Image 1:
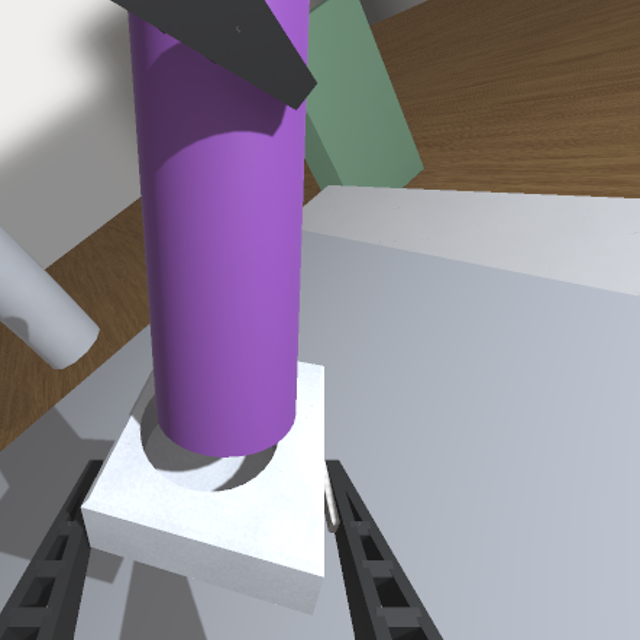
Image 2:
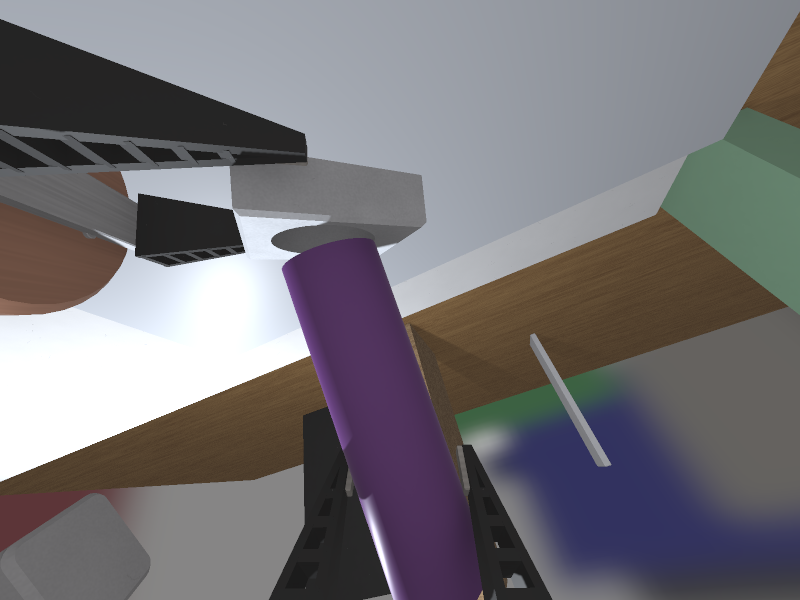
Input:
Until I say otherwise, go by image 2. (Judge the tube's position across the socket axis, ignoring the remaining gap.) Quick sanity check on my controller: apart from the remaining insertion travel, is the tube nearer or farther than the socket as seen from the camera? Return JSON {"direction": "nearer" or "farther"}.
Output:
{"direction": "farther"}
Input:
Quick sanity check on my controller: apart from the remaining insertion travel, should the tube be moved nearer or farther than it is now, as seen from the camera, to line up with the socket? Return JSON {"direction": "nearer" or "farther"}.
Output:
{"direction": "nearer"}
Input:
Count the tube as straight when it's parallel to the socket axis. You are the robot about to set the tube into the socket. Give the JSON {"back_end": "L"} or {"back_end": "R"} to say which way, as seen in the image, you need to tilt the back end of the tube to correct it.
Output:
{"back_end": "L"}
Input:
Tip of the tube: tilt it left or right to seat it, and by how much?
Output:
Right by 14°
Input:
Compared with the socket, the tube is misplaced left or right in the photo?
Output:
Right
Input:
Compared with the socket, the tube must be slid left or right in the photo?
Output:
Left
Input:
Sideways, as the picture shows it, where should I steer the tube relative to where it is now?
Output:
Further left
